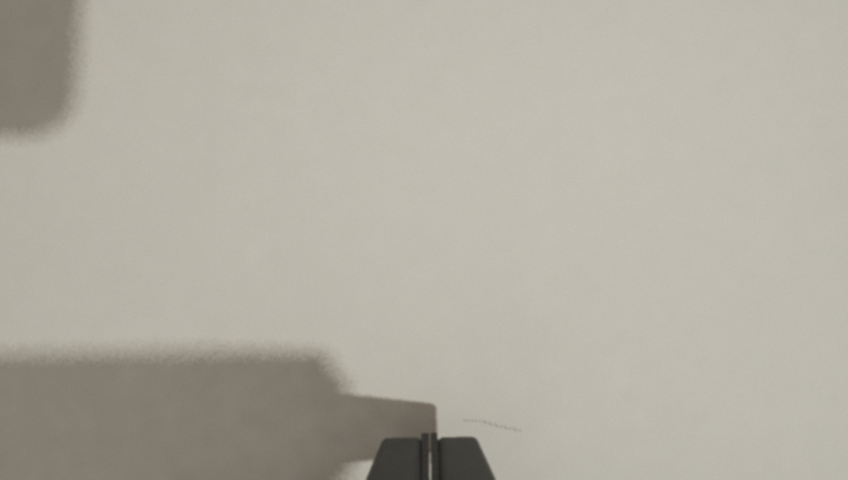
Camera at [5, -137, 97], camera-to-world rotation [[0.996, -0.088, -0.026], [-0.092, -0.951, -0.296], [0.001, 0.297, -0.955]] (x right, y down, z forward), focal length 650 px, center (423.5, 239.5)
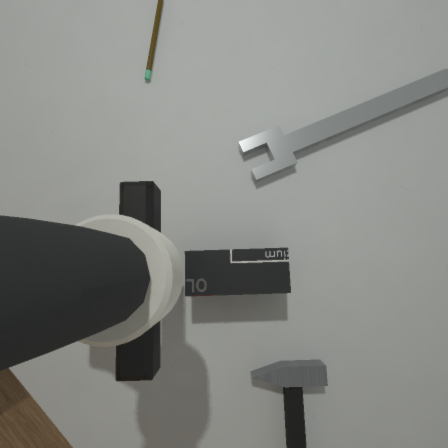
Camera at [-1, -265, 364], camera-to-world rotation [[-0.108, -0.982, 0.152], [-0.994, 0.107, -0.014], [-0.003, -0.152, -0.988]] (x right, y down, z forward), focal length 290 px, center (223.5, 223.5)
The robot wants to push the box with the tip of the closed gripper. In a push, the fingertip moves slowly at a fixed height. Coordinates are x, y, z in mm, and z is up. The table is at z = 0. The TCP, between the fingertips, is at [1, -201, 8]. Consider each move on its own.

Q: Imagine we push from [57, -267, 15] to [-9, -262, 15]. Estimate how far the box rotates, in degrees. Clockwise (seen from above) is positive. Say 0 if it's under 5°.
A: -34

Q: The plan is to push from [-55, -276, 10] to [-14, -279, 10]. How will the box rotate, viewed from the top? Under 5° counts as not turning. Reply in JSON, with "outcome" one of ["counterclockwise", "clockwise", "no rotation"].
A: {"outcome": "no rotation"}

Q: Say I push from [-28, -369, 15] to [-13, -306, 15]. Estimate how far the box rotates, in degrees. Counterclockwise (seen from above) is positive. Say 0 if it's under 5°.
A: 0

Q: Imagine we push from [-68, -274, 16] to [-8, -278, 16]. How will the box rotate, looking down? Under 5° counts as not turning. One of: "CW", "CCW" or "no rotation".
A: no rotation

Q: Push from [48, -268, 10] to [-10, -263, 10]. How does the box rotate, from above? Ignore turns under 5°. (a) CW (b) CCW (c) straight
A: b

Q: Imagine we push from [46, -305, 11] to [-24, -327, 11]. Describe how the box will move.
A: It slides, and turns clockwise by about 40° (seen from above).

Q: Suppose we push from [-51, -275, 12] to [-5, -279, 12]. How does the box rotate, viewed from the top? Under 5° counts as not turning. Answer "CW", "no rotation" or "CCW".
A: no rotation

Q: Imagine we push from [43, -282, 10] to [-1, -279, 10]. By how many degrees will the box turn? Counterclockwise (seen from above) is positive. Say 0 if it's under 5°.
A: 0

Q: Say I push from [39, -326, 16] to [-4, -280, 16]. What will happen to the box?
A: It slides, and turns clockwise by about 20° (seen from above).
